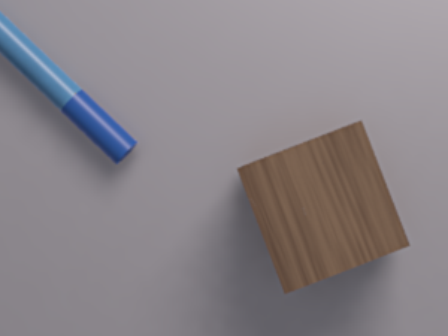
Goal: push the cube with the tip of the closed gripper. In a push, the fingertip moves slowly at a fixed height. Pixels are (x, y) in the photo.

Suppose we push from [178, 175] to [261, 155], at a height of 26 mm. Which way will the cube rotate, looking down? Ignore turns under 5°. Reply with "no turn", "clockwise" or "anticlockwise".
clockwise
